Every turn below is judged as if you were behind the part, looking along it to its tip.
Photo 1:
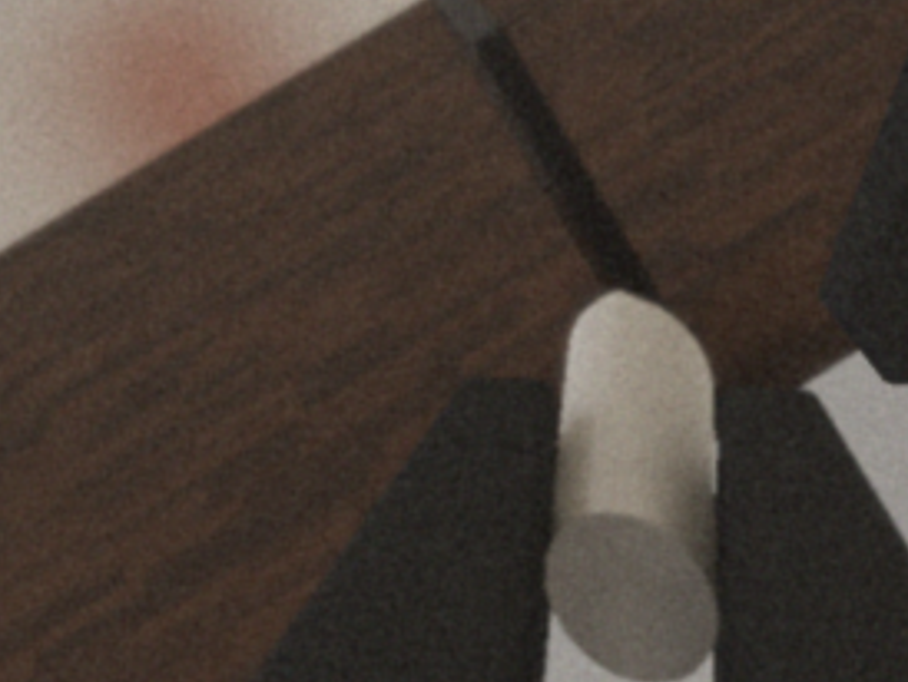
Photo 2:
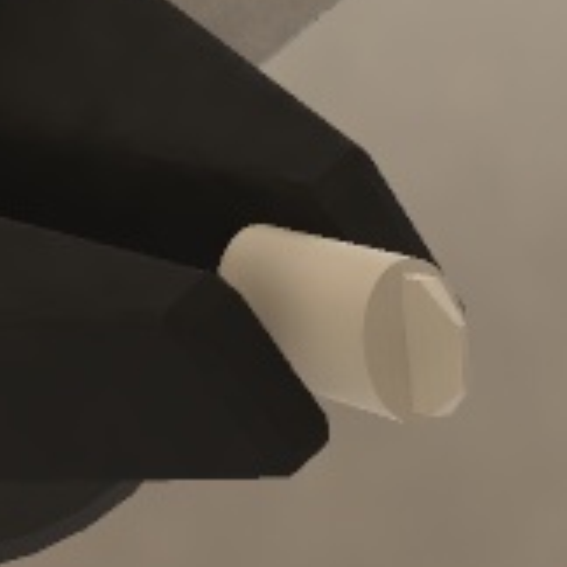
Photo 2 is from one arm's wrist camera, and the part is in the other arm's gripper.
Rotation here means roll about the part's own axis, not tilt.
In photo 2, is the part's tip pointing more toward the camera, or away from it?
toward
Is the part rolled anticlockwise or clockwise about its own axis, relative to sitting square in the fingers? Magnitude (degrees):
30° anticlockwise
